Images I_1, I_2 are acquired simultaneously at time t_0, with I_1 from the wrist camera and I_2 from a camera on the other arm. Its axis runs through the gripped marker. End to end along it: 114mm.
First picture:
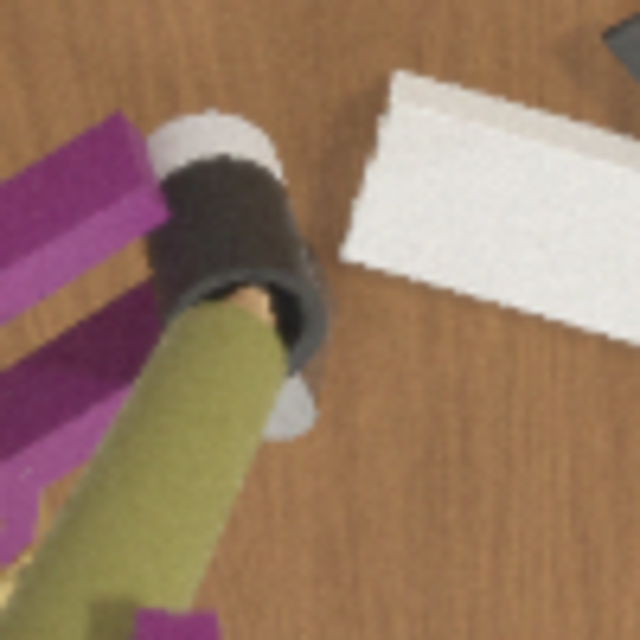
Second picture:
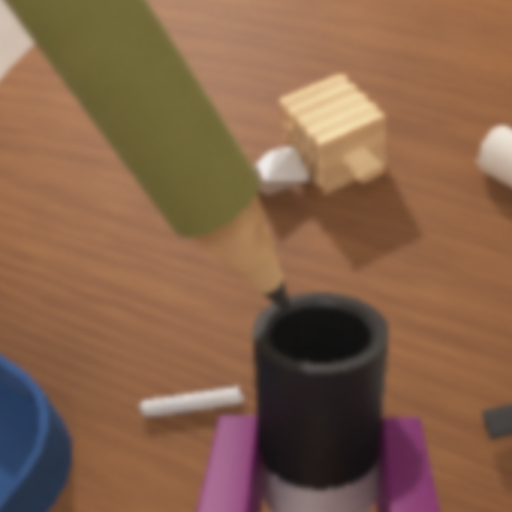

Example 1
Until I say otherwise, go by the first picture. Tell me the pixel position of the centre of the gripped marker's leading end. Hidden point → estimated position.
(260, 288)
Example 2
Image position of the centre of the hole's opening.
(245, 332)
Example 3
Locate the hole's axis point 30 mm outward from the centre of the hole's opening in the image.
(286, 498)
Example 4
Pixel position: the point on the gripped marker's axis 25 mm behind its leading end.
(219, 368)
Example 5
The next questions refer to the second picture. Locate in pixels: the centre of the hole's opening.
(320, 329)
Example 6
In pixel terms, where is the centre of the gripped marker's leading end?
(286, 307)
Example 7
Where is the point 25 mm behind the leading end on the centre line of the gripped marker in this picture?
(208, 192)
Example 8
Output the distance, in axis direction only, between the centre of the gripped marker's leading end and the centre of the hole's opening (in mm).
0.4
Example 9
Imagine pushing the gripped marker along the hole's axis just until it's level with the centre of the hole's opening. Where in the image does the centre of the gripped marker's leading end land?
(286, 309)
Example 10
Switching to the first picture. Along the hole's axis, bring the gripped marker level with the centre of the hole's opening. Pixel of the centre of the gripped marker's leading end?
(259, 285)
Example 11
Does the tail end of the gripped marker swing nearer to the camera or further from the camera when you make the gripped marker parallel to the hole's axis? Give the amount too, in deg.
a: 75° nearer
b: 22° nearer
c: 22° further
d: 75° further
c
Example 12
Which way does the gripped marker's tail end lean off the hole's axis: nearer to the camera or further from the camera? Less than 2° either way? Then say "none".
nearer
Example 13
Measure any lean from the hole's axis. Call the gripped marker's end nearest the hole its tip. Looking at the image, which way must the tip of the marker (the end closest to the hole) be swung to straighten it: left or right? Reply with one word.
left
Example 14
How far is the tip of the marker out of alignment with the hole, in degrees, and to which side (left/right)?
16 degrees, right
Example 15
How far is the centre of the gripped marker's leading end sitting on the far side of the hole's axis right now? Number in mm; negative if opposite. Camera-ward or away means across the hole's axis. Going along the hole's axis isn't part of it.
-7.0
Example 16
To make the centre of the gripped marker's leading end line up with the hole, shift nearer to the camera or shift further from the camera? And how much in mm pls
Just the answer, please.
7.0 mm further
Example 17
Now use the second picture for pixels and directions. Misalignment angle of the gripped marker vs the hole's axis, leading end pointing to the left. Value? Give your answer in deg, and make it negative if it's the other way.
-25
